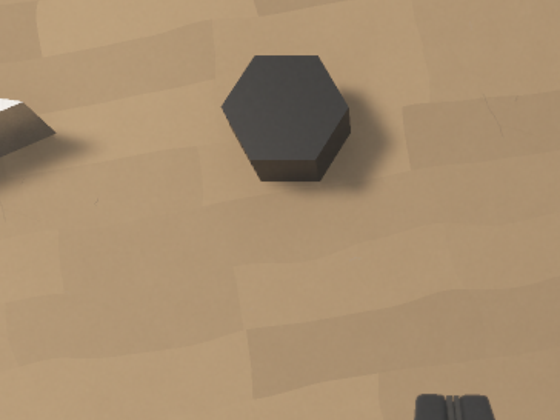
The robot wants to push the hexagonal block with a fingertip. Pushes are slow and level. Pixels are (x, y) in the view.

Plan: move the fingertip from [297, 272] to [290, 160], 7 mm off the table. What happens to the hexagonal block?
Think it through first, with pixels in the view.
In the view, it goes mostly up.
The center of mass is at [288, 120].
The push's line passes through the center of mass.
Pushing up, through the center of mass, slides it with almost no turn.
Answer: It slides along with almost no turn.
